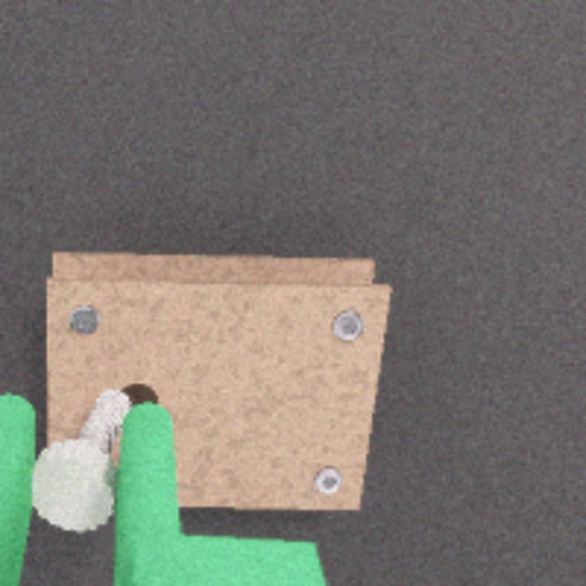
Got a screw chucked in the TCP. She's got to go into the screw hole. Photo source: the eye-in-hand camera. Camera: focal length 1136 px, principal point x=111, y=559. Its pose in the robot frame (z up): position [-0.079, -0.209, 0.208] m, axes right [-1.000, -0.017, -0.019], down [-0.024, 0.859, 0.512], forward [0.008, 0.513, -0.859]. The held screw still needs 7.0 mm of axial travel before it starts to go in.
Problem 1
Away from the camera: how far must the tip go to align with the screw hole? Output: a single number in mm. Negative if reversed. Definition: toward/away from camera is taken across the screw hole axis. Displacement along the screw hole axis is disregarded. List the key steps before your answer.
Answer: Tip at x=114, y=403, screw hole at x=137, y=403
Gap along the axis ≈ 7.0 mm
Pushed straight in, it lands at x=115, y=385
Its miss has a component of 17.9 px towards the camera
Scale that way ≈ 6.19 px/mm
Offset = 17.9 / 6.19 = 2.9 mm
Final answer: +2.9
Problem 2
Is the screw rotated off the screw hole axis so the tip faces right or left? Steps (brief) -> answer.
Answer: Tip at x=114, y=403
20 mm back along its center line: x=75, y=484
If it were straight, that would be at x=112, y=464
The difference has a component of 36.8 px left
At about 7.64 px/mm, that's 36.8 / 7.64 = 4.8 mm
Its back end leans asin(4.8 / 20) = 14° that way, so its tip points right
Final answer: right
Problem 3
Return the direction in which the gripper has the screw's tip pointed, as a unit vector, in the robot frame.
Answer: [-0.24, -0.17, -0.96]
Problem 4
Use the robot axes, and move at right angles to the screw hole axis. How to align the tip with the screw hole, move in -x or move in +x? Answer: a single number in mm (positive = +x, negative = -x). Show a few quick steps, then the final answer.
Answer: Move right ≈ 3.3 mm, along [-1.00, 0.00, 0.00]
Move away from the camera ≈ 2.9 mm, along [0.00, 1.00, 0.00]
x: 3.3 × -1.0 + 2.9 × 0.0 = -3.3 mm
Final answer: -3.3
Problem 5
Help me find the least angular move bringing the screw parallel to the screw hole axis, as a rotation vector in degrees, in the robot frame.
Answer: [10, -14, 0]
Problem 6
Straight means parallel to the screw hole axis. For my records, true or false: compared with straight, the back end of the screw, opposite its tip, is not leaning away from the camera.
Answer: False
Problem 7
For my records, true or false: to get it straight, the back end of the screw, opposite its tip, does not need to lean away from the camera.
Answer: True
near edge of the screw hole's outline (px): x=137, y=383
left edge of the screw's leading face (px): x=98, y=401
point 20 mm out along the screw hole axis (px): x=137, y=461
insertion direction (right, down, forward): [0.02, -0.51, 0.86]
